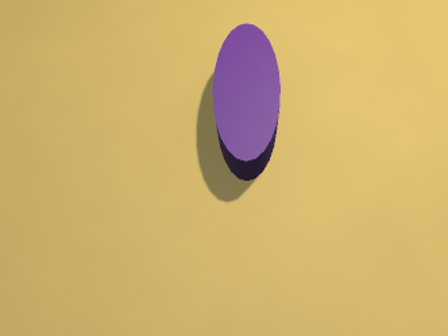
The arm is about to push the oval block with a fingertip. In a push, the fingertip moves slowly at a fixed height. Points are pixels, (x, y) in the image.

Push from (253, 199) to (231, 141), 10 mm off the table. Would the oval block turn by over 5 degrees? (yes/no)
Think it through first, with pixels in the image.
In the image, it goes mostly up.
The center of mass is at (246, 100). Projected to the push's height, it's at (247, 107).
The push's line passes left of the center of mass.
Pushing up, left of the center of mass, turns it clockwise.
Answer: yes
